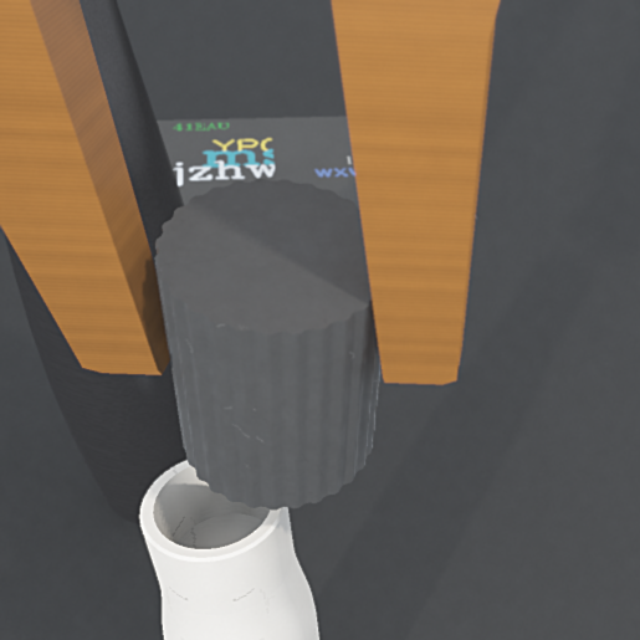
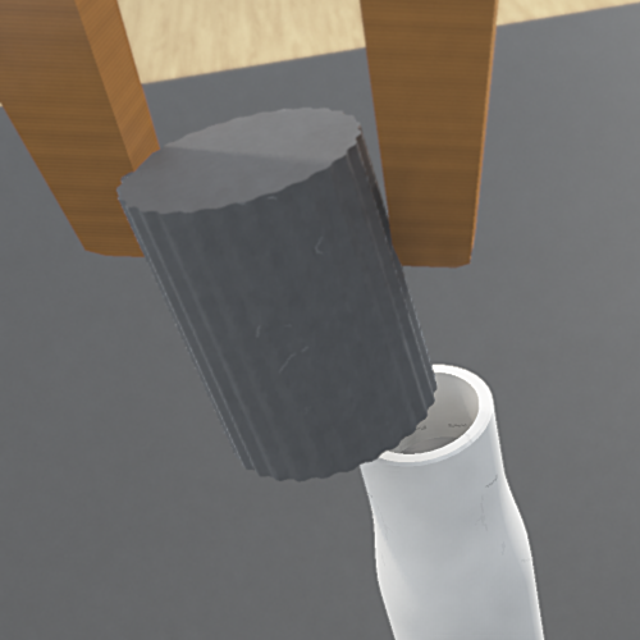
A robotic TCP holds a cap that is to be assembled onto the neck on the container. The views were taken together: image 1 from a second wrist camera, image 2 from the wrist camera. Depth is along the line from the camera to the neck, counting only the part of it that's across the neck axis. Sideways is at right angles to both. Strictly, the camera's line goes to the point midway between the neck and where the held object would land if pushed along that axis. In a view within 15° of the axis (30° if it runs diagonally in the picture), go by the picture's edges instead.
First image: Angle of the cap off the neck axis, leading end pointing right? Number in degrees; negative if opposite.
-3

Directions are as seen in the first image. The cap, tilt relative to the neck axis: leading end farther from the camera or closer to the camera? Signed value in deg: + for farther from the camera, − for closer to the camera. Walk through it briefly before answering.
If it were straight, the cap would be seen about 42° from end-on
It's seen about 36° from end-on
Its rear end leans 42 - 36 = 6° closer to the camera, so its leading end points farther from the camera
Answer: 6

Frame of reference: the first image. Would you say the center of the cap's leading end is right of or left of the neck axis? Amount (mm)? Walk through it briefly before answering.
Leading end at [281, 432], neck at [214, 502]
Gap along the axis ≈ 6.0 mm
Pushed straight on, it lands at [286, 468]
Its miss has a component of 77.0 px right
Scale that way ≈ 9.82 px/mm
Offset = 77.0 / 9.82 = 7.8 mm
Answer: 7.8 mm right

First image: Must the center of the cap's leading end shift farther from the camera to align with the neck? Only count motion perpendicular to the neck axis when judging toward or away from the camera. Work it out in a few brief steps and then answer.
The first image: leading end at [281, 432], neck at [214, 502]
The second image: leading end at [336, 408], neck at [421, 410]
Let g be the gap along the axis, d the offset away from the first image's camera, and s the offset to the right in the first image
s ≈ 7.8 mm
In the first image it looks 5.6 mm out along the axis: 0.63 g + 0.78 d - 0.04 s = 5.6
In the second image it looks 2.2 mm out along the axis: 0.74 g - 0.68 d - 0.05 s = 2.2
Solving: g = 6.0 mm, d = 2.7 mm
Answer: no

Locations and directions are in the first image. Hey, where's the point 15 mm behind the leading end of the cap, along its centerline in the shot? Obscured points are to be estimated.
[279, 339]

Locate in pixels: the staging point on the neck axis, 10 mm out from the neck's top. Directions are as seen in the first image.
[199, 440]

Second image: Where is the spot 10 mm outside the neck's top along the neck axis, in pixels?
[404, 336]

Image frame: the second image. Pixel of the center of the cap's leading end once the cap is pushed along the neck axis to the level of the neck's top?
[349, 452]
